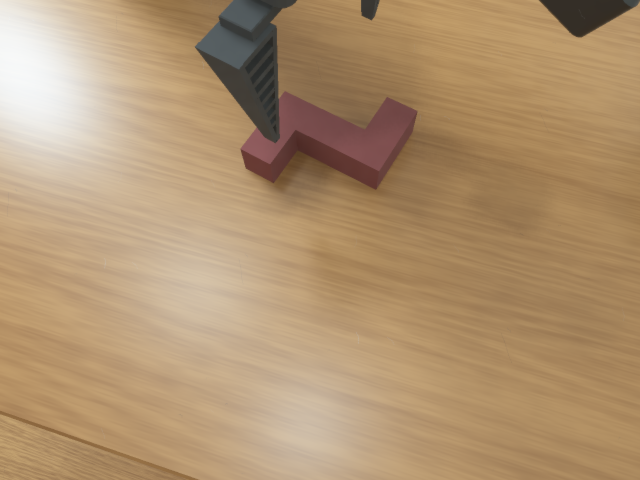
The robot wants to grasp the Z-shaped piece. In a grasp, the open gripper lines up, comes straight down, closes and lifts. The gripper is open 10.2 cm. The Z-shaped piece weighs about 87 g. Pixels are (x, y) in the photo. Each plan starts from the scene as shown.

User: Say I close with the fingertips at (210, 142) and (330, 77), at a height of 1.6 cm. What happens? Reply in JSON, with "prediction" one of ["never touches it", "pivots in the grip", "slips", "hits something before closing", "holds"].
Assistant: {"prediction": "slips"}

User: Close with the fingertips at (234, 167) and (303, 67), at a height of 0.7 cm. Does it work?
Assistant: No
